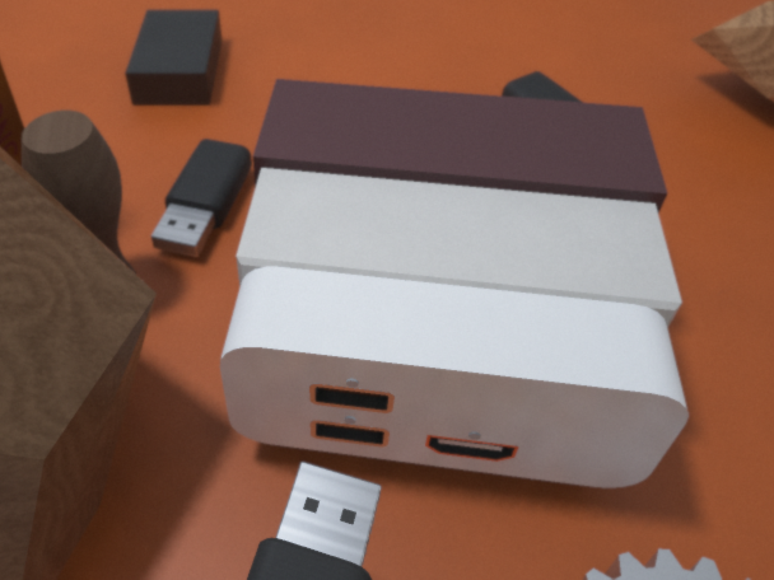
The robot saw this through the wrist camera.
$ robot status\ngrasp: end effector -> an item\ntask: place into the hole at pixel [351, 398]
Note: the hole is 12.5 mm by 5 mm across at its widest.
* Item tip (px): (340, 479)
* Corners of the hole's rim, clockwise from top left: (315, 386), (389, 395), (387, 410), (315, 401)
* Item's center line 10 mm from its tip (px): (320, 547)
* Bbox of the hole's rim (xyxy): [315, 386, 389, 410]
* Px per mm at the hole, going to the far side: 3.1
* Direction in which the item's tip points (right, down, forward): [0.30, -0.67, 0.68]
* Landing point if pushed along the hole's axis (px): (353, 371)

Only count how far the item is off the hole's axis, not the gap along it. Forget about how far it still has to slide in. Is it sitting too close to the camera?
Yes

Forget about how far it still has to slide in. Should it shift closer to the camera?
No

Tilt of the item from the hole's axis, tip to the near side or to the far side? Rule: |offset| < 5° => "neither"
neither

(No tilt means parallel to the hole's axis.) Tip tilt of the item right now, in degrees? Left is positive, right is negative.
-9°

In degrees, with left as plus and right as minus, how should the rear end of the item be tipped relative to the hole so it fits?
-9°
